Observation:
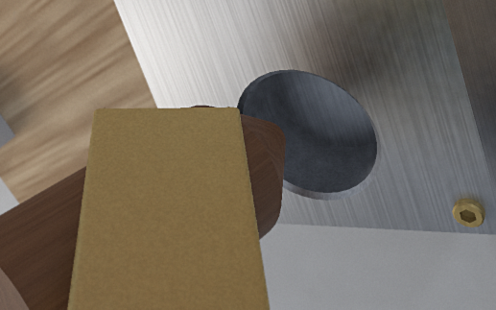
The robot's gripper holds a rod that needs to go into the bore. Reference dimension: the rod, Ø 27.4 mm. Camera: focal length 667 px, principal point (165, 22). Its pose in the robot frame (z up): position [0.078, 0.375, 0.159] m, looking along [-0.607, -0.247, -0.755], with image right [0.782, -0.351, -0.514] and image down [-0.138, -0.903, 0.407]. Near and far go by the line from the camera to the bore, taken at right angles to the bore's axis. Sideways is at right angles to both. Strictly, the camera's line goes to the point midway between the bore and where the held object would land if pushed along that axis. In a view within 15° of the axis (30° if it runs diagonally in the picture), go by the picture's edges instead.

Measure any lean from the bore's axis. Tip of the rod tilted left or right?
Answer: Right

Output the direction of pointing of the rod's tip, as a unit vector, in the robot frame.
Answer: [0.18, -0.14, -0.97]

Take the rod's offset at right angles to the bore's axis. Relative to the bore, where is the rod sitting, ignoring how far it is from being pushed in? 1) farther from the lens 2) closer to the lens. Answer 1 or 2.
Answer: 2

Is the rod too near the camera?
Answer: Yes

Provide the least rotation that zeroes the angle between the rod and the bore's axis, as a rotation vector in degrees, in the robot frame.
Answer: [8, 11, 0]

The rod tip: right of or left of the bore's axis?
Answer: Left

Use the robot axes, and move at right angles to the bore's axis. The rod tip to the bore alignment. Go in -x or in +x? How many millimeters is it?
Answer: +x, 1.8 mm

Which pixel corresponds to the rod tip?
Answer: (272, 136)

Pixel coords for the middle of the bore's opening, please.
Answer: (304, 137)

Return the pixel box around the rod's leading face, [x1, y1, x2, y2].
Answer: [258, 121, 285, 151]

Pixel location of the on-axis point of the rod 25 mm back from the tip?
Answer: (191, 193)

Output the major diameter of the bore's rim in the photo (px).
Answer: 146 px

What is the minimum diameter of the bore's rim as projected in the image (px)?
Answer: 107 px

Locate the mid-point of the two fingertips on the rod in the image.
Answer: (167, 194)

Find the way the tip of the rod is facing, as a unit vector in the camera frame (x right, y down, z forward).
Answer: [0.69, -0.30, 0.66]

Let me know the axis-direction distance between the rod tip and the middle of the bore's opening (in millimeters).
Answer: 9.2 mm

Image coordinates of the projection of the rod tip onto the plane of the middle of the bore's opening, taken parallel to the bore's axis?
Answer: (288, 113)
